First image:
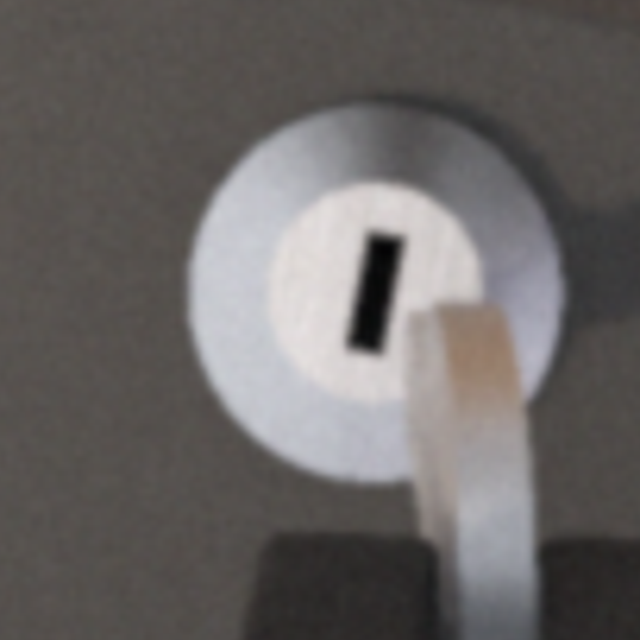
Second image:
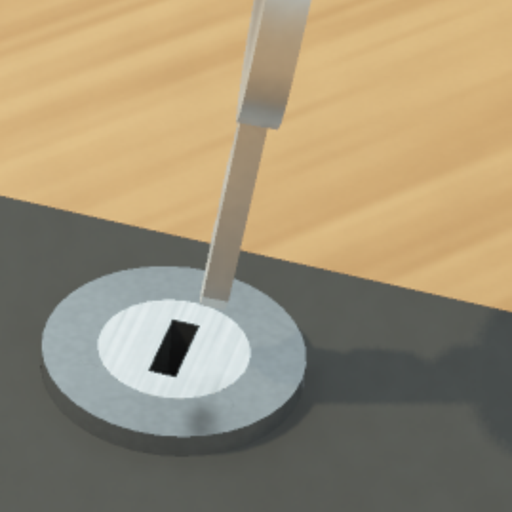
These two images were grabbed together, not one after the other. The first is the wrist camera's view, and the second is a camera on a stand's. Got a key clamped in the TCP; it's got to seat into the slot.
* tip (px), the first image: (420, 343)
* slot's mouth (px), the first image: (375, 292)
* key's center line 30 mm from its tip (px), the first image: (463, 554)
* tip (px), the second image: (213, 299)
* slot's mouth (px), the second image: (174, 348)
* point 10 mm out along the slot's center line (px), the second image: (181, 256)
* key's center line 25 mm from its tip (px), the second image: (266, 57)
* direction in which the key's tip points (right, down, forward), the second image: [-0.14, 0.71, 0.69]
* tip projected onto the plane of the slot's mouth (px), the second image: (207, 359)
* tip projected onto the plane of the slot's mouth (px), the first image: (423, 308)
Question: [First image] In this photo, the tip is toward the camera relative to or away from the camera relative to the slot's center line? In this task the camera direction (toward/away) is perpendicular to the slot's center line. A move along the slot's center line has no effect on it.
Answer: away
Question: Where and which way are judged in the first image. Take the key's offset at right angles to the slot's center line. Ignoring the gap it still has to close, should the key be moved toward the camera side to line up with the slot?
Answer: Yes
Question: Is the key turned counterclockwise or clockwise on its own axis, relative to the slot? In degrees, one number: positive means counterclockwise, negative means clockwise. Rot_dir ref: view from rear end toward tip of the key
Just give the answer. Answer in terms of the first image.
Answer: 11
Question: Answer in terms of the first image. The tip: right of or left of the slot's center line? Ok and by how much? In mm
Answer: right, 3 mm
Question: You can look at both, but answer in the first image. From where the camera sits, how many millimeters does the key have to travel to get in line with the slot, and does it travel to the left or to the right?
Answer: 3 mm, to the left
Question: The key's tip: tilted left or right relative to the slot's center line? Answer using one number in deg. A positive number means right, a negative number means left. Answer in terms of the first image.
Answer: -6
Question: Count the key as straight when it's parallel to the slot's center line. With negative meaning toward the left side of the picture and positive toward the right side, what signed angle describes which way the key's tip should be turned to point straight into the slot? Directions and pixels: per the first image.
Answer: +6°
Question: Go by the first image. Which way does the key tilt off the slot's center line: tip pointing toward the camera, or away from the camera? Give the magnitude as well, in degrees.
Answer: 0 deg
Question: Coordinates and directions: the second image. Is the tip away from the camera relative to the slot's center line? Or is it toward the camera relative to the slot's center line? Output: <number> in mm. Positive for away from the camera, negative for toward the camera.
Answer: -1
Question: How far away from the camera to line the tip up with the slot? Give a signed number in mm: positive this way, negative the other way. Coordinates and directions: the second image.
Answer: 1
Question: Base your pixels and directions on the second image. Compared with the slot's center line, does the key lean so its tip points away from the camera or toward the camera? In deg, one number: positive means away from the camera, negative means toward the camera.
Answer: 1
